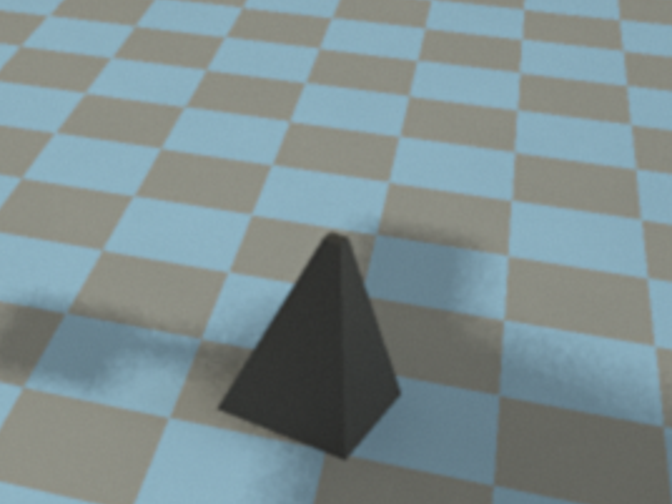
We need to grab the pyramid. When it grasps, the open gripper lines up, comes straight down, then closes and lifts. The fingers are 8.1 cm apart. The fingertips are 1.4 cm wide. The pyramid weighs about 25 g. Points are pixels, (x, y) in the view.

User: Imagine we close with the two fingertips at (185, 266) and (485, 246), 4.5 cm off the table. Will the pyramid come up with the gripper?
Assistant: Yes
